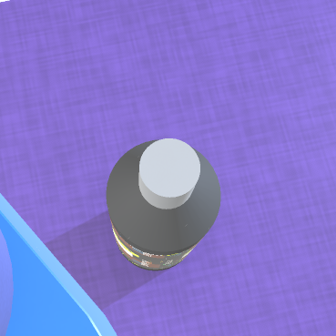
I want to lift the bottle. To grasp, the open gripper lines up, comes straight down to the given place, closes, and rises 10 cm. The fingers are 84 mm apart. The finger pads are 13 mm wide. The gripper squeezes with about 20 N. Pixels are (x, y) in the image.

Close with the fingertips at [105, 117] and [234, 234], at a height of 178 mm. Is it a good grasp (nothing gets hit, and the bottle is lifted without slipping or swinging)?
Yes.
